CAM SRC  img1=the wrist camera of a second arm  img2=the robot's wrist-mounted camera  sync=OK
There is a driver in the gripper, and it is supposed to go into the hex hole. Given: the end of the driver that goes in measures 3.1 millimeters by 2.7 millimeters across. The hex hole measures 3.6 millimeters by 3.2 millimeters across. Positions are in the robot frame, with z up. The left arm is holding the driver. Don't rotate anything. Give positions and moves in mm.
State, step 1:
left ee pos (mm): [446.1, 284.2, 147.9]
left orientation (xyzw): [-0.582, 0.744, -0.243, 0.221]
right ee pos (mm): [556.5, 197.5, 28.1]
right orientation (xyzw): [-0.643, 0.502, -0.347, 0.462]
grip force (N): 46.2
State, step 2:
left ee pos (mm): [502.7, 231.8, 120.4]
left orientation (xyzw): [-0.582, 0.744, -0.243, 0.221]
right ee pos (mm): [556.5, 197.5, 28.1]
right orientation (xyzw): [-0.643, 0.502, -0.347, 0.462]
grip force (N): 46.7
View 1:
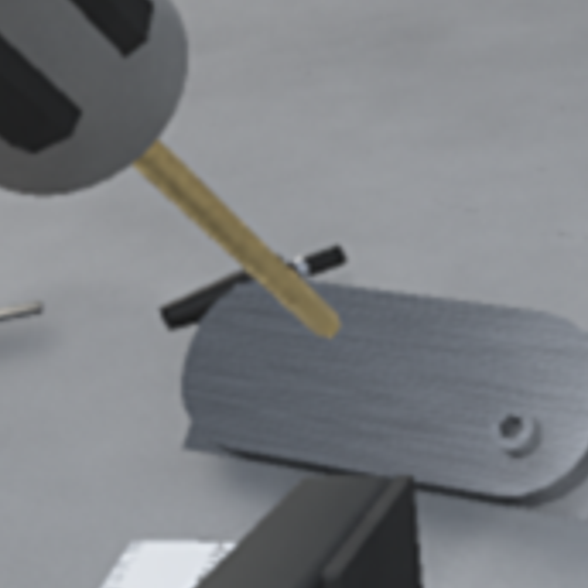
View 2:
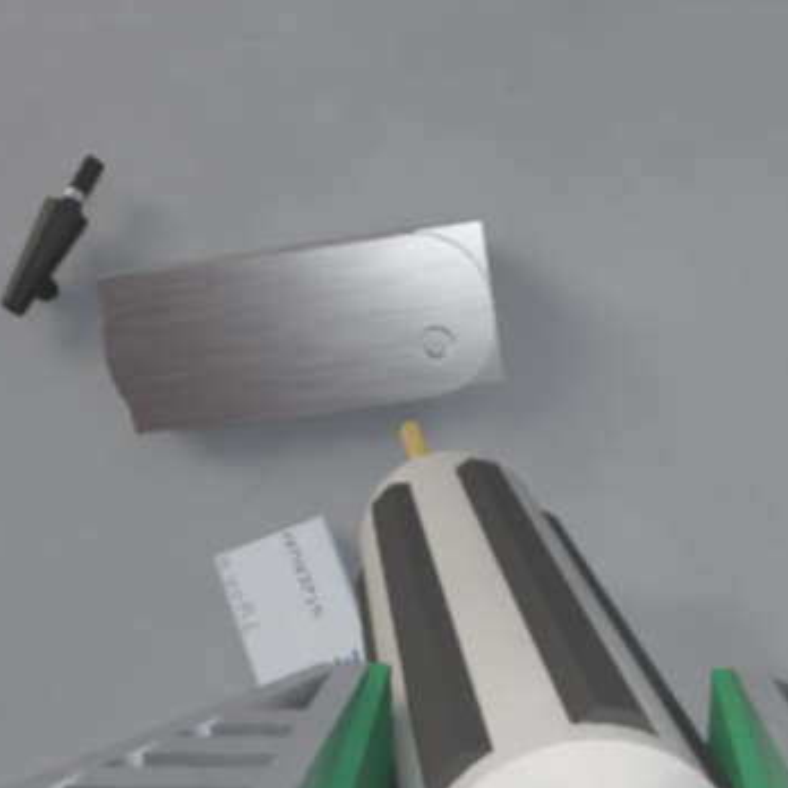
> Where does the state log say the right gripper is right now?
[556.5, 197.5, 28.1]

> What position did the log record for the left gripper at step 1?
[446.1, 284.2, 147.9]

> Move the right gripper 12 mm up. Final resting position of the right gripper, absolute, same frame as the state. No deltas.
[556.5, 197.5, 40.1]
